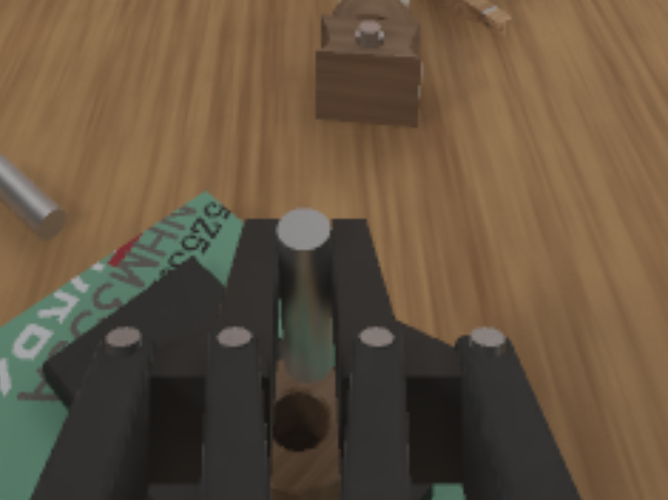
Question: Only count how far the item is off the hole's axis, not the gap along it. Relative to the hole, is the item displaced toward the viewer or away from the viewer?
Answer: Away from the viewer
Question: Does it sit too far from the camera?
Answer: Yes.
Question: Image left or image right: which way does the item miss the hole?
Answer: Image right
